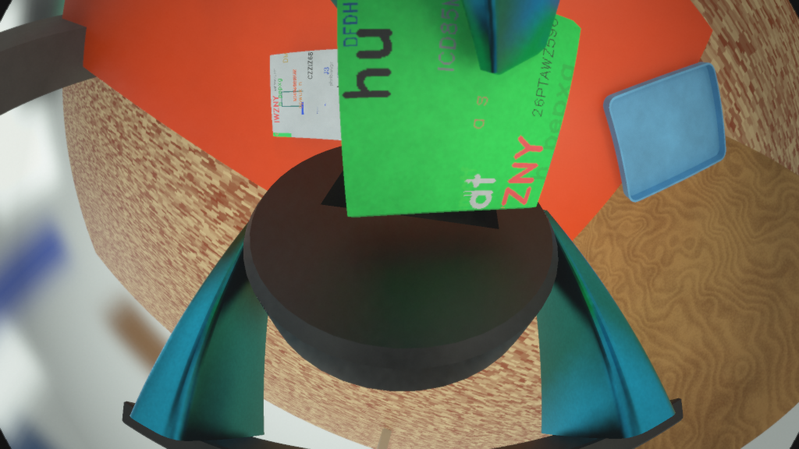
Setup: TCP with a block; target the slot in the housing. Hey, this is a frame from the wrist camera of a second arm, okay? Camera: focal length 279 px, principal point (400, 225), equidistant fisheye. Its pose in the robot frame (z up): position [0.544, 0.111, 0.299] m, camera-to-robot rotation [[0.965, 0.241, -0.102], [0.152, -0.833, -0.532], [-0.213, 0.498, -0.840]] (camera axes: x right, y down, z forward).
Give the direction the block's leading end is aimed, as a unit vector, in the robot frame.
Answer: [0.09, -0.99, -0.13]

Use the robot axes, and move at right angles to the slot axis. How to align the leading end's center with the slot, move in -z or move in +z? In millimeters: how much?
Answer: 10.5 mm -z

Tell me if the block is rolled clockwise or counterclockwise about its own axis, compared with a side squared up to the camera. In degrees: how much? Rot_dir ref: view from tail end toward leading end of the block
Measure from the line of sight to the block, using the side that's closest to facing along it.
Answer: 19° counterclockwise

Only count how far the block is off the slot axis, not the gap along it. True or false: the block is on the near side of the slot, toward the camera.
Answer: True

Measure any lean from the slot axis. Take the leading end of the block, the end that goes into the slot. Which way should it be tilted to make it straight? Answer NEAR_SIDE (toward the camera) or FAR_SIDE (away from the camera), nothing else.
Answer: FAR_SIDE

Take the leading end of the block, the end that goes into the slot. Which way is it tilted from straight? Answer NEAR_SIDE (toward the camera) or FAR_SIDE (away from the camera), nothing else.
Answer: NEAR_SIDE

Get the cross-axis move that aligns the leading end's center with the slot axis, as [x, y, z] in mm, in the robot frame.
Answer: [-7.1, 1.3, -10.5]

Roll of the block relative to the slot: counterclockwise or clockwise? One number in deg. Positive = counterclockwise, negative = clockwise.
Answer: 18

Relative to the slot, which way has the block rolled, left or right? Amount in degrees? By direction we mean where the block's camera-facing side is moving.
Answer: 18° right

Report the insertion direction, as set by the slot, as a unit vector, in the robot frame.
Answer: [0.08, -0.98, -0.18]

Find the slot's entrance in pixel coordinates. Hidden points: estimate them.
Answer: (413, 192)

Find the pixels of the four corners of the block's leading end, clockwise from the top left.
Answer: (353, 184), (505, 180), (528, 208), (353, 217)

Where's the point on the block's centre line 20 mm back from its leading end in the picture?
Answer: (454, 88)

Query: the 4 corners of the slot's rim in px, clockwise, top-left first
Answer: (345, 166), (492, 184), (499, 229), (320, 204)

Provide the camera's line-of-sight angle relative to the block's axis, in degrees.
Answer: 58

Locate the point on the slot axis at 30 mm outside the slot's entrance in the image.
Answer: (421, 62)

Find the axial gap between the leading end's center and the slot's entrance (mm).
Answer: 7.9

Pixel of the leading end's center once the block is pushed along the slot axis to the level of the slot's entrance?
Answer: (436, 226)
